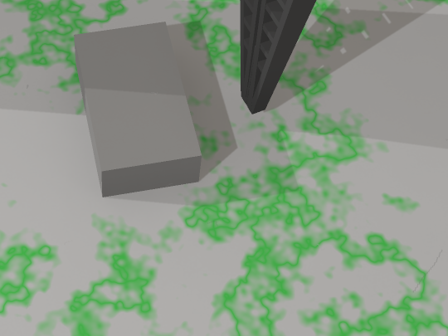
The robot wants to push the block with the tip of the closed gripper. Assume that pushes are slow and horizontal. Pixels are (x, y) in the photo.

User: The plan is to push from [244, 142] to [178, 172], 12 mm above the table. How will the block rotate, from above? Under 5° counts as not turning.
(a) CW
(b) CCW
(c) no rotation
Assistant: a
